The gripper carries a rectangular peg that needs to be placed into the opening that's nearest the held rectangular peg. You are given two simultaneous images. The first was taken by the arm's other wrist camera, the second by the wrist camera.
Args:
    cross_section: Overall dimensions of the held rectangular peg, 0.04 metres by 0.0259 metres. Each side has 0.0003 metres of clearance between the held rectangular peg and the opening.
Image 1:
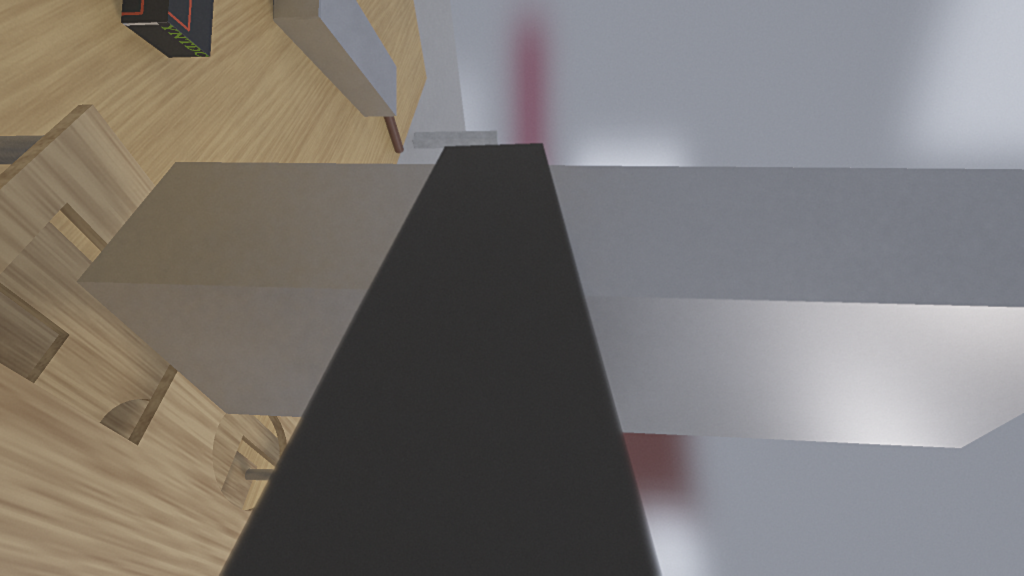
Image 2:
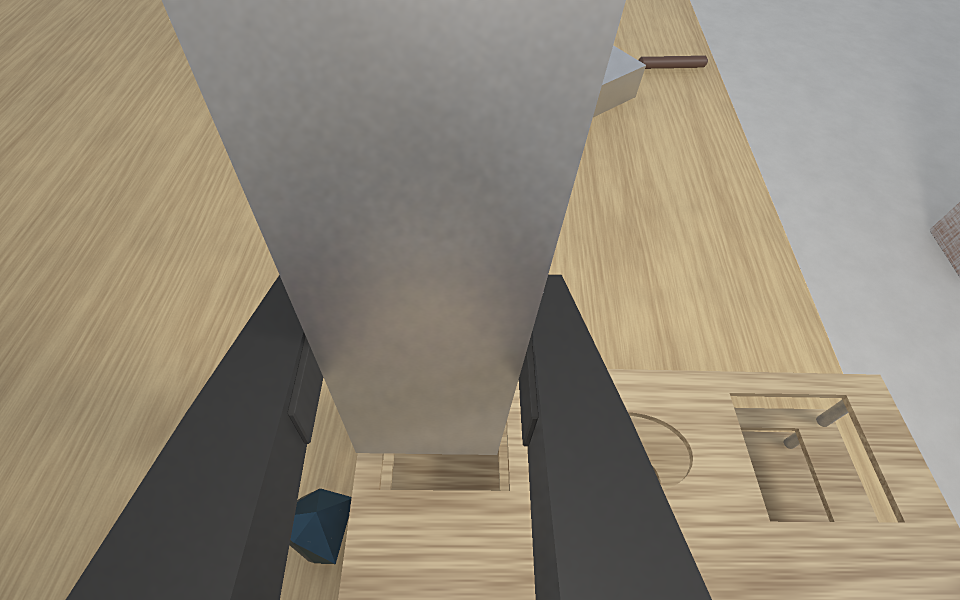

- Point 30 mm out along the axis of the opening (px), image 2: (446, 410)
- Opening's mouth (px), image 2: (446, 448)
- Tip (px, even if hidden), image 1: (198, 298)
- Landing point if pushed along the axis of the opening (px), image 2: (430, 435)
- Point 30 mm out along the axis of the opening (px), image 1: (262, 334)
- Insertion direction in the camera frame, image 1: [-1.00, 0.00, 0.05]
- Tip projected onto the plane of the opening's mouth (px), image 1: (98, 298)
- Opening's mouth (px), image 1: (105, 333)
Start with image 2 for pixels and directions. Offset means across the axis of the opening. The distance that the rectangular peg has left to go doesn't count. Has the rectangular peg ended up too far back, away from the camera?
Yes
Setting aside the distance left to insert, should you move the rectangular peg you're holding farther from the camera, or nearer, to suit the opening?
Nearer
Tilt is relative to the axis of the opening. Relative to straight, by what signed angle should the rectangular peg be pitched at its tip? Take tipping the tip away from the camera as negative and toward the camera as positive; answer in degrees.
+2°
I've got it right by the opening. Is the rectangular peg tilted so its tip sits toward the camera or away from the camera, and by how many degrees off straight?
Tip away from the camera, 2°
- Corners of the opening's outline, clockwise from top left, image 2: (387, 409), (506, 411), (510, 490), (379, 489)
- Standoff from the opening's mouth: 18.9 mm
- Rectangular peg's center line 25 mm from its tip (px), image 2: (427, 375)
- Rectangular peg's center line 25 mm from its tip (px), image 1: (333, 302)
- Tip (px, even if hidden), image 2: (429, 411)
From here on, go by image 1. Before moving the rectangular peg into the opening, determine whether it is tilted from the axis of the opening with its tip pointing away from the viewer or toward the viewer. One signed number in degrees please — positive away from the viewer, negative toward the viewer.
1
